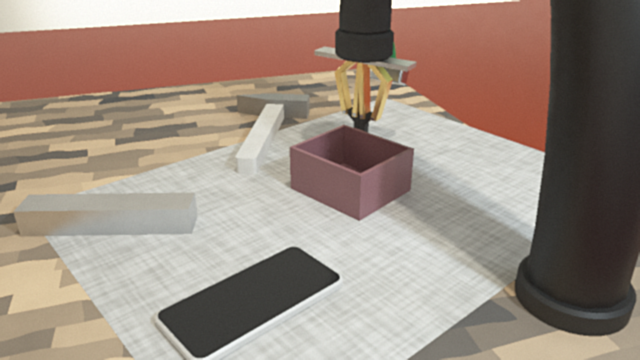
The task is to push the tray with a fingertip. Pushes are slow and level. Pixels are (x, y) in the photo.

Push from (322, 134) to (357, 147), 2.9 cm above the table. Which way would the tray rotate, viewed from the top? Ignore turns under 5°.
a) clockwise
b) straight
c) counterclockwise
a
